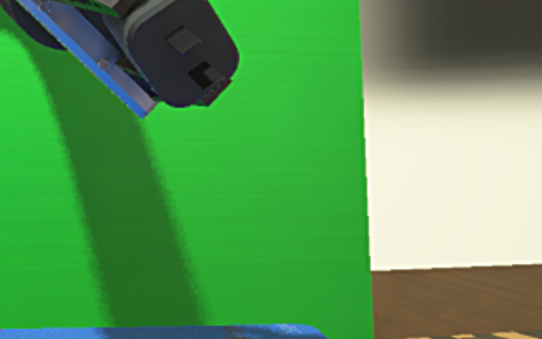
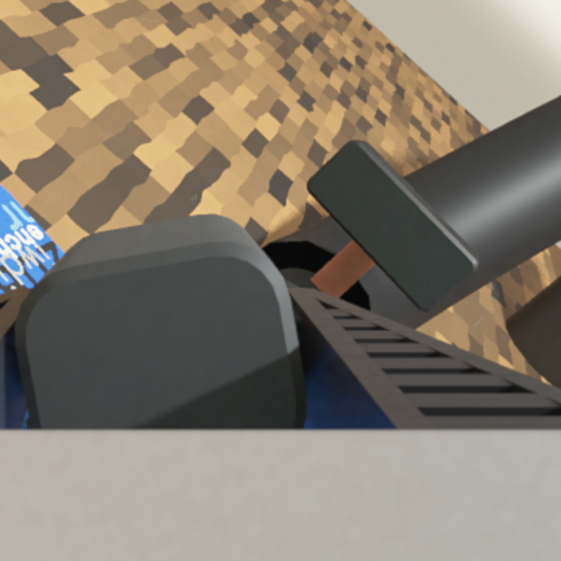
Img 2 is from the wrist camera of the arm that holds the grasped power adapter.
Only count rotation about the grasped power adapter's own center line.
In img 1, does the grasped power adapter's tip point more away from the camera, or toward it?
toward

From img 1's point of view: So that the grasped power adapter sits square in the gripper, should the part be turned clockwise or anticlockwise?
anticlockwise

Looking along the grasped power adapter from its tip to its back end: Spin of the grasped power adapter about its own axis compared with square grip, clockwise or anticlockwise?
clockwise

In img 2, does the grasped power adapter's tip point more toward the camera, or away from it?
away
